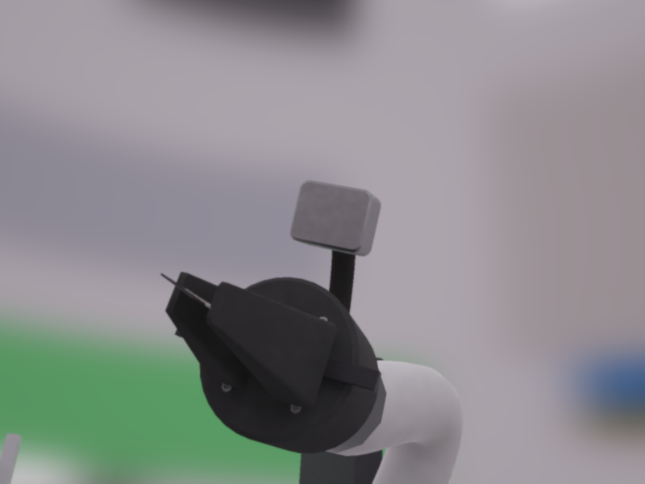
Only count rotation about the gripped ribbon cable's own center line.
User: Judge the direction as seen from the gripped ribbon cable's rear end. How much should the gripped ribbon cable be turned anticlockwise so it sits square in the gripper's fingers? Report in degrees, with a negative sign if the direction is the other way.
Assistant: -19
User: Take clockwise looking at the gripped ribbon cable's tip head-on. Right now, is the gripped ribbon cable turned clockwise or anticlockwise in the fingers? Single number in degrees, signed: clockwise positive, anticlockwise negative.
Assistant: +19
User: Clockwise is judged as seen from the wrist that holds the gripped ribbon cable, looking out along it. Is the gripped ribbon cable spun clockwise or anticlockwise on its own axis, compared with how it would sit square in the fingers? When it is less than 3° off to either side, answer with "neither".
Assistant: anticlockwise
